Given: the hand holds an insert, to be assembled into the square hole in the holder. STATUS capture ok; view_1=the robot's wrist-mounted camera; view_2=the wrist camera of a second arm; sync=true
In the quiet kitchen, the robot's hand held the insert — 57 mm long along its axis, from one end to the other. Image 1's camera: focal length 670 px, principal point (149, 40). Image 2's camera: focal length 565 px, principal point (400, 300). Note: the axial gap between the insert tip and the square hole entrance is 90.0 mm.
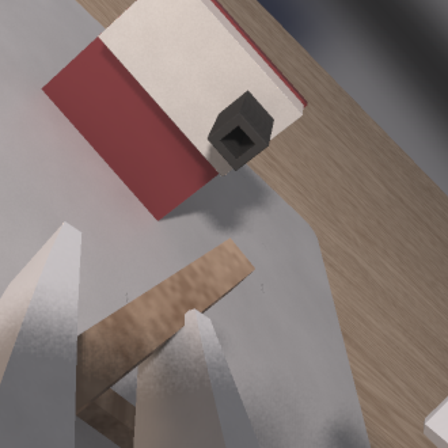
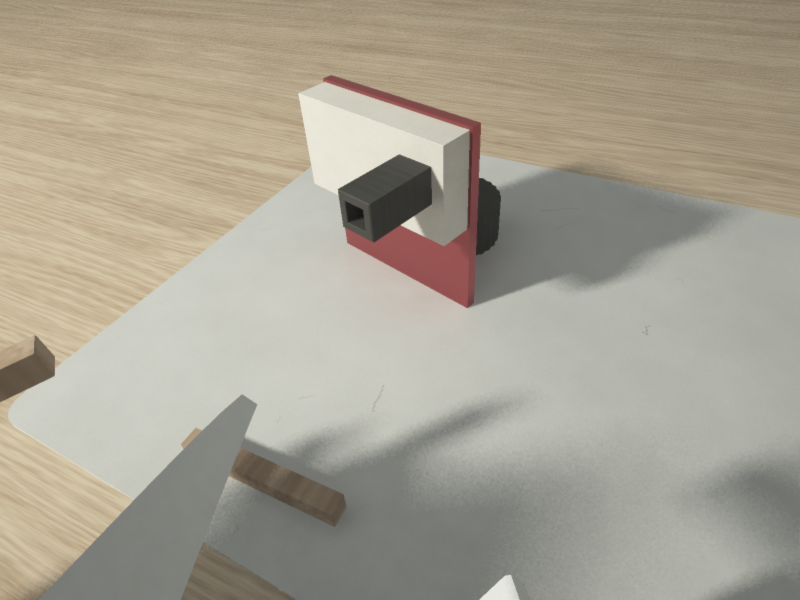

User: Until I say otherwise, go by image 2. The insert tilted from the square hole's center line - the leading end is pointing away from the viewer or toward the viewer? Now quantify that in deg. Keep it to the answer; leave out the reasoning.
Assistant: Toward, 19°

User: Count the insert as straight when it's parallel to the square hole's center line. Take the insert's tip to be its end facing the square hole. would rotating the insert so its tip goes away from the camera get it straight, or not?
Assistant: yes

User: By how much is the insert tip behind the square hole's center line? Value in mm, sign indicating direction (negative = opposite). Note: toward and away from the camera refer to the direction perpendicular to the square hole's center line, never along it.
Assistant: -7.5

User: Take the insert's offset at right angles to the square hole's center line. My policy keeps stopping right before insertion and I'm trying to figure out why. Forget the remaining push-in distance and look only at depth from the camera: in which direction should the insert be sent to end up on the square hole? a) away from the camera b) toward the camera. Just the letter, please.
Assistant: a
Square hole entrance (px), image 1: (237, 142)
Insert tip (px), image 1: (231, 263)
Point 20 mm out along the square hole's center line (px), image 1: (229, 165)
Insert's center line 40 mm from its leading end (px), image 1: (108, 352)
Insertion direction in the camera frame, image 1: [0.24, -0.19, 0.95]
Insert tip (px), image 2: (46, 354)
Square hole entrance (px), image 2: (355, 216)
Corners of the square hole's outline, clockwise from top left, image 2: (344, 201), (362, 209), (365, 231), (347, 222)
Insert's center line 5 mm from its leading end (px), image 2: (22, 366)
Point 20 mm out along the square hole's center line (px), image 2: (305, 246)
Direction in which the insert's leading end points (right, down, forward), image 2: [0.86, -0.45, 0.23]
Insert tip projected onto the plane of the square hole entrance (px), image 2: (350, 182)
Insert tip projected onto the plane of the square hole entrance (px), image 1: (266, 119)

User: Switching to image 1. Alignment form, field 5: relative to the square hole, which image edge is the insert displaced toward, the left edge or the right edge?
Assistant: Right edge

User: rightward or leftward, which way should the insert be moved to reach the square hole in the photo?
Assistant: leftward

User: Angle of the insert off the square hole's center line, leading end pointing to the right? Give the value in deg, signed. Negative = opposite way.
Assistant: 20

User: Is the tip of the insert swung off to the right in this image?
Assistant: Yes.
